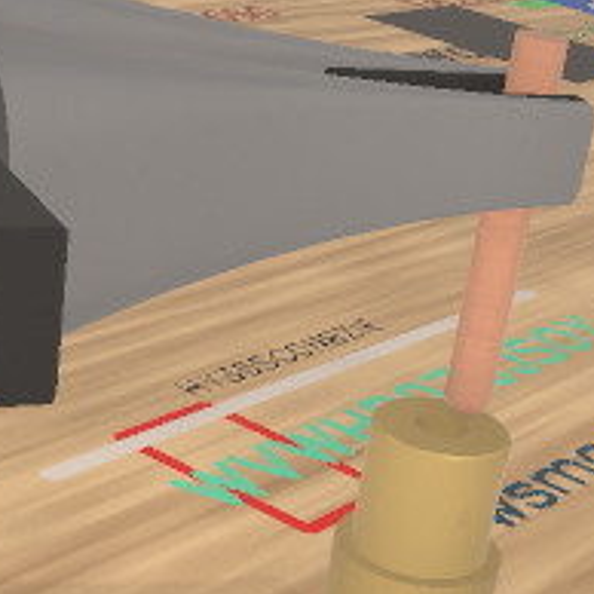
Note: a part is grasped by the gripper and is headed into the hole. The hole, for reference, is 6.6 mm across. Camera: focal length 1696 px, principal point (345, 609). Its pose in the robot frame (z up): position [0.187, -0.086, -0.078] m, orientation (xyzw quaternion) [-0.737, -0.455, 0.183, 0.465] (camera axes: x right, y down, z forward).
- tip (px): (464, 413)
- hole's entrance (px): (441, 425)
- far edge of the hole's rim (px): (444, 415)
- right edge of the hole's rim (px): (468, 430)
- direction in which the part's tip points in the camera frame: [-0.15, 0.85, 0.50]

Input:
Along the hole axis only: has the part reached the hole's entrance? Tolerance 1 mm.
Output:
yes
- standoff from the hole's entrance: 0 mm
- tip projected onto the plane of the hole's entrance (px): (463, 414)

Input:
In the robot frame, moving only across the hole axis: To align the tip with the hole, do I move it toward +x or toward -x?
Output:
+x

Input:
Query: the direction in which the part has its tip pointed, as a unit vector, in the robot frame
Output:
[0.00, 0.00, -1.00]

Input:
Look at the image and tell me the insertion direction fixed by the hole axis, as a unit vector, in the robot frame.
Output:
[0.00, 0.00, -1.00]

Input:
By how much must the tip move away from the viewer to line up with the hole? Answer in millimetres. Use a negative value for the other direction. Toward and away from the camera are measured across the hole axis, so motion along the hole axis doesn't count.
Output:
-5

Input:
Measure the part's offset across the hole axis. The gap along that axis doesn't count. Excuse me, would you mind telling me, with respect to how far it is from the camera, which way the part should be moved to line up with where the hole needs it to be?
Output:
Nearer the camera
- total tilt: 0°
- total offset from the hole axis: 5 mm
